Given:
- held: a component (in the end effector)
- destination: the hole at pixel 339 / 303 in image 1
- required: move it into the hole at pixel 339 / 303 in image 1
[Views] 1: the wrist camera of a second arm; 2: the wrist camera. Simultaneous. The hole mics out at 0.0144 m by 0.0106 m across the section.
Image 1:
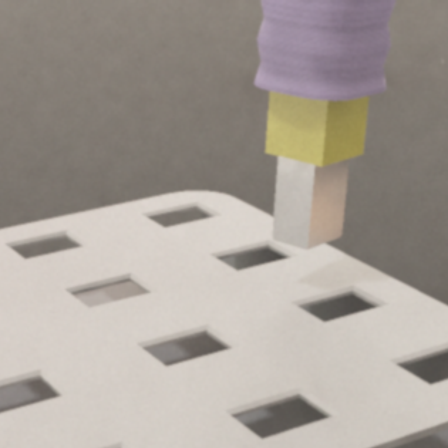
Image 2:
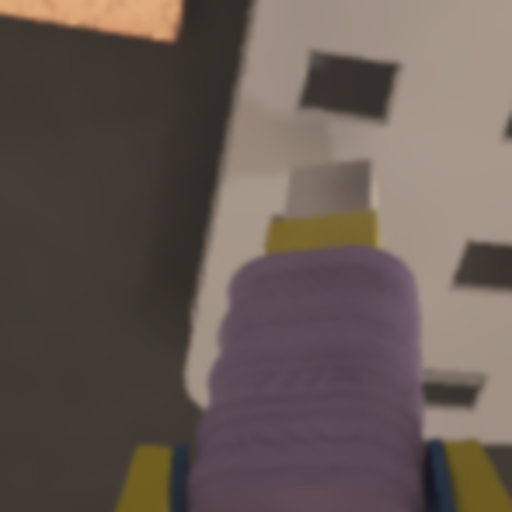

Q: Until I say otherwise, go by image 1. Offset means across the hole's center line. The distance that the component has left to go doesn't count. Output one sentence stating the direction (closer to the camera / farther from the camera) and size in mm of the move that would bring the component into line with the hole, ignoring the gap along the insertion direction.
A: Move it 10.0 mm closer to the camera.
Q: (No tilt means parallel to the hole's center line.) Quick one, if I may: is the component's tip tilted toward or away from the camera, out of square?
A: Toward
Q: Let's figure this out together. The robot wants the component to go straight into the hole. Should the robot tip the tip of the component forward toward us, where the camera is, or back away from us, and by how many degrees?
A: Back away from us, 2.9 degrees.
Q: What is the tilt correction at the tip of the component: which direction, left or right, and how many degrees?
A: Right, 4.7°
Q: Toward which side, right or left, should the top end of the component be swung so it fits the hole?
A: left
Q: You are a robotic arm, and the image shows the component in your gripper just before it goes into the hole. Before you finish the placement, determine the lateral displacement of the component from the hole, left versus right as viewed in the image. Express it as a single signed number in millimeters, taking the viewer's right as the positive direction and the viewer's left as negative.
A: -6.8 mm
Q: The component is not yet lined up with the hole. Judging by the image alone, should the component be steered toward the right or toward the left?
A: Toward the right
